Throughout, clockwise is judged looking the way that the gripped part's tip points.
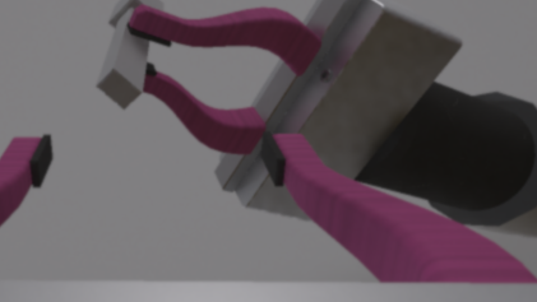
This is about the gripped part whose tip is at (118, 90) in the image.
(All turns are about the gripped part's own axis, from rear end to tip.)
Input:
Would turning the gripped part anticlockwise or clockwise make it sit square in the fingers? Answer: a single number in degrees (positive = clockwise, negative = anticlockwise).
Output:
19.0
